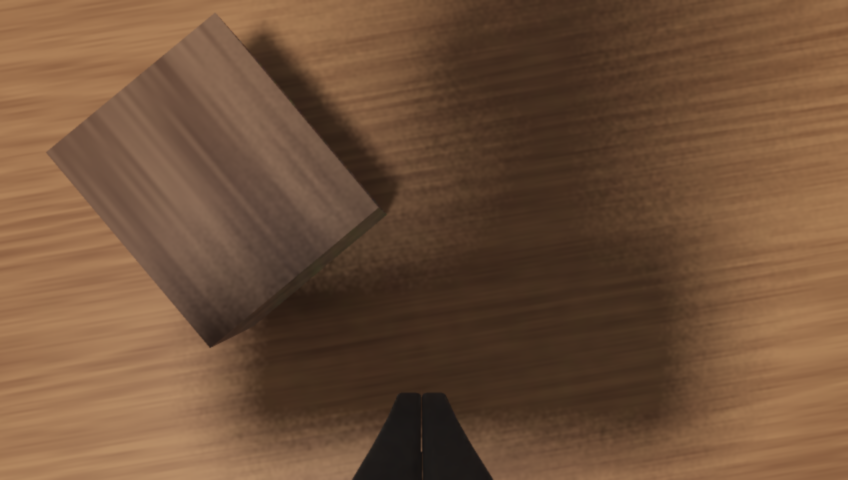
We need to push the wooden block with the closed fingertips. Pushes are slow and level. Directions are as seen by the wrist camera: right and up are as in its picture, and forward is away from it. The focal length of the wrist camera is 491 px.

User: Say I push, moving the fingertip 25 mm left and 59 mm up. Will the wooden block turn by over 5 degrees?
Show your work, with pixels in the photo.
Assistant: The push goes from [421, 401] to [323, 171].
In the photo, it goes mostly up.
The center of mass is at [236, 187]. Projected to the push's height, it's at [245, 189].
The push's line passes right of the center of mass.
Pushing up, right of the center of mass, turns it counterclockwise.
Answer: Yes.
